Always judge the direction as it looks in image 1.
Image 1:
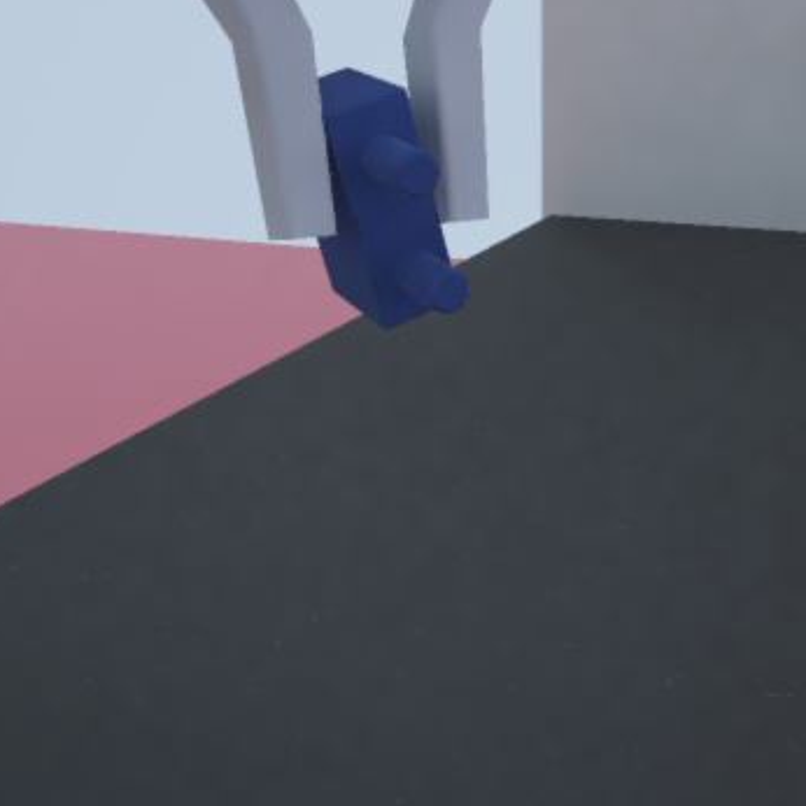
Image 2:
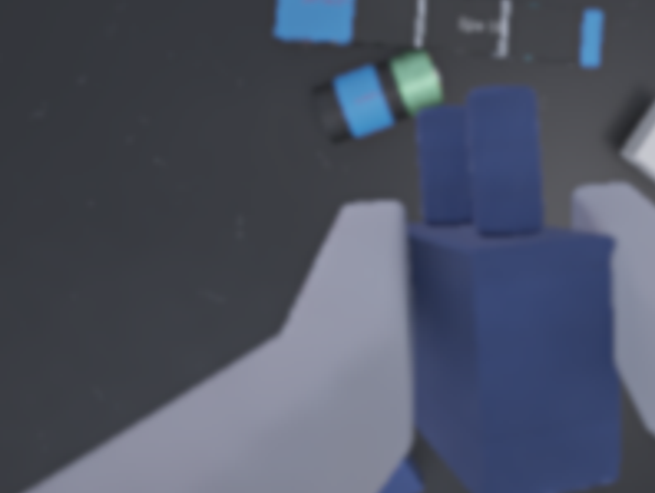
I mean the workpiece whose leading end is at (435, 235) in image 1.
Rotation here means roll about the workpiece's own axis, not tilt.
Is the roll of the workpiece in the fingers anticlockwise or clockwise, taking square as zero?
anticlockwise
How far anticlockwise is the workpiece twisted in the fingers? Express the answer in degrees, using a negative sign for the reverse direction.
15.6
